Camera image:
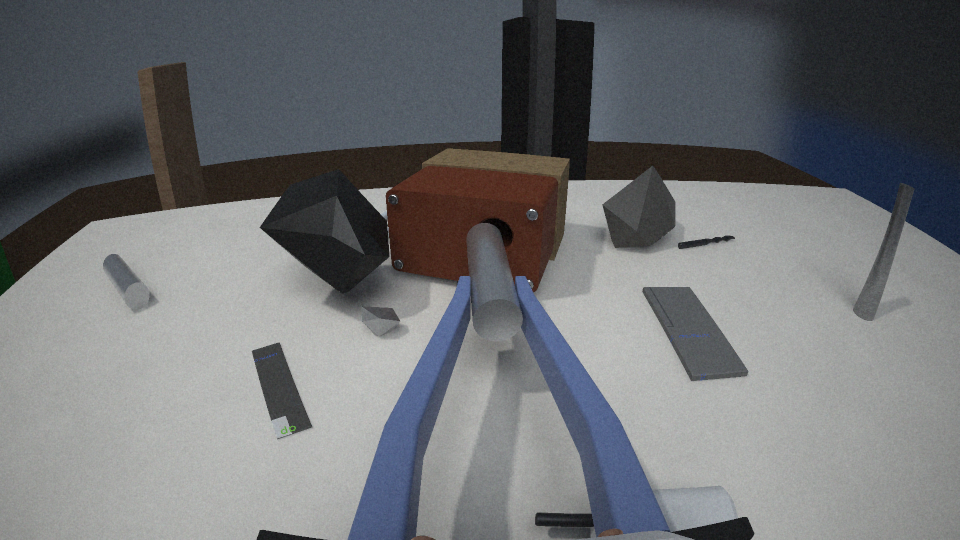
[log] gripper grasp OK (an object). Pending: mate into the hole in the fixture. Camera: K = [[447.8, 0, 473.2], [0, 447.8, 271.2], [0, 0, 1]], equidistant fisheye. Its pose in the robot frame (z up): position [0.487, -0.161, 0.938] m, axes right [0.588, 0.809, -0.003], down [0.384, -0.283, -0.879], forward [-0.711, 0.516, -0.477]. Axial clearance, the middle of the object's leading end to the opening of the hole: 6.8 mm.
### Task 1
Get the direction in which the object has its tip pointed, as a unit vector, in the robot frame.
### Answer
[-0.83, 0.55, -0.03]
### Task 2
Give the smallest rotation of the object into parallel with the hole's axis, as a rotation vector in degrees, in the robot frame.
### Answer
[2, 1, -21]
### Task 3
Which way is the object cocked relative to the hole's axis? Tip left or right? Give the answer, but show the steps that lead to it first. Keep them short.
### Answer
Tip at [484, 239]
50 mm back along its center line: [491, 284]
If it were straight, that would be at [450, 284]
The difference has a component of 39.8 px right
At about 2.23 px/mm, that's 39.8 / 2.23 = 17.8 mm
Its back end leans asin(17.8 / 50) = 21° that way, so its tip points left
Final answer: left
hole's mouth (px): [494, 236]
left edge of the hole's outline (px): [477, 233]
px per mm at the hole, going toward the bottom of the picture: 1.7
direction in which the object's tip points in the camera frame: [-0.04, -0.45, 0.89]
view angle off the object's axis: 23°
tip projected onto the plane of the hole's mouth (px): [487, 234]
